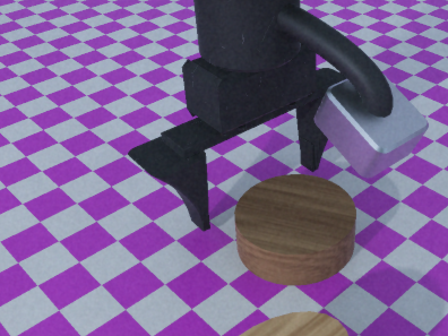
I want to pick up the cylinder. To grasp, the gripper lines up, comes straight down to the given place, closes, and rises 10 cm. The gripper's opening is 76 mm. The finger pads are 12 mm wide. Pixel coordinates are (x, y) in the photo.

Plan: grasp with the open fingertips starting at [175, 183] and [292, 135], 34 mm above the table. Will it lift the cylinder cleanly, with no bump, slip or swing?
No.
